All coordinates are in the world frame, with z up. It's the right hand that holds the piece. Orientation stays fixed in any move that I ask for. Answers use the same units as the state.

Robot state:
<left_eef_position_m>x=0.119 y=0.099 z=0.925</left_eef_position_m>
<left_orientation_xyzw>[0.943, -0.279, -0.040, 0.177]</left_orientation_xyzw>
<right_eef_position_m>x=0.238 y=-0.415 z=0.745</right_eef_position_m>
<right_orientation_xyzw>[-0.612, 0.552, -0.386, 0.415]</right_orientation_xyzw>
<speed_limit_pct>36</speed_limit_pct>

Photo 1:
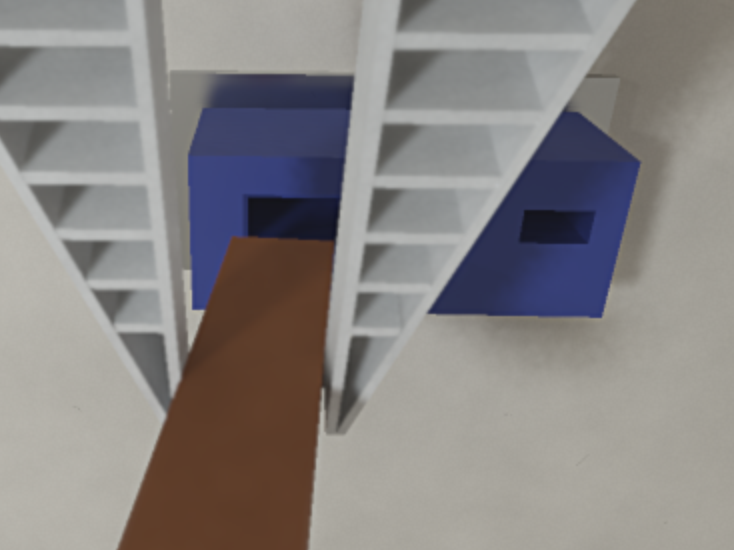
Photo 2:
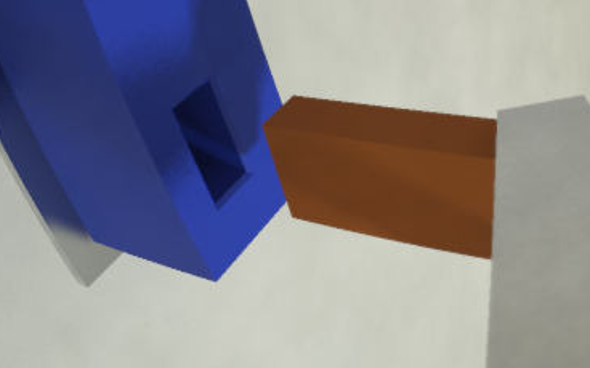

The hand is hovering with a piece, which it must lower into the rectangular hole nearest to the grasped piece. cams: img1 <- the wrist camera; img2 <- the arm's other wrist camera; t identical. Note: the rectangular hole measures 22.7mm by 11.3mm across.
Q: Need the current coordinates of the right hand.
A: x=0.238 y=-0.415 z=0.745
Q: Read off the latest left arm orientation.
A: [0.943, -0.279, -0.040, 0.177]
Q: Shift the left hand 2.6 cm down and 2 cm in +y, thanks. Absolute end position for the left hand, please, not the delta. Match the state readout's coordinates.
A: x=0.119 y=0.119 z=0.899
